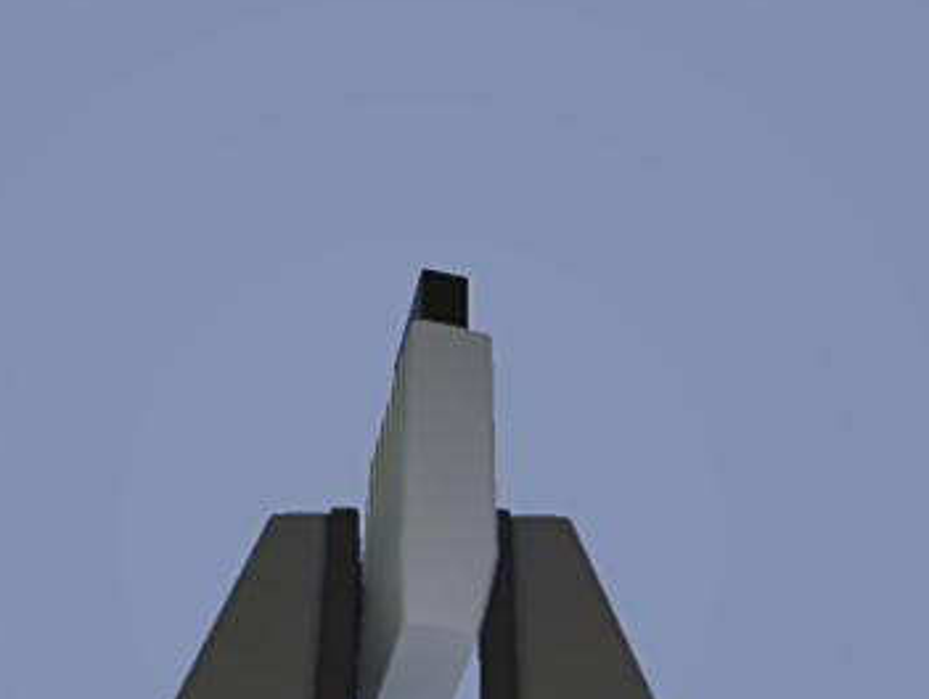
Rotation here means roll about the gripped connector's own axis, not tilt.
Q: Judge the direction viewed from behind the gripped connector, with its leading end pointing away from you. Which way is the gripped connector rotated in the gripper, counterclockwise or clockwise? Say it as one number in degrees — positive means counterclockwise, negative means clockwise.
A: -13.4

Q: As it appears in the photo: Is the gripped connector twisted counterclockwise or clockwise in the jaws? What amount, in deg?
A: 13.4° clockwise

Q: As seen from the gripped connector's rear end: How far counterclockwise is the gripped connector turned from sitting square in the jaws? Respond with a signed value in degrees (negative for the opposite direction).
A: -13.4

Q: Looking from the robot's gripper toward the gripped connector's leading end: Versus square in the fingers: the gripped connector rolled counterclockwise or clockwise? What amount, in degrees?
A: 13.4° clockwise
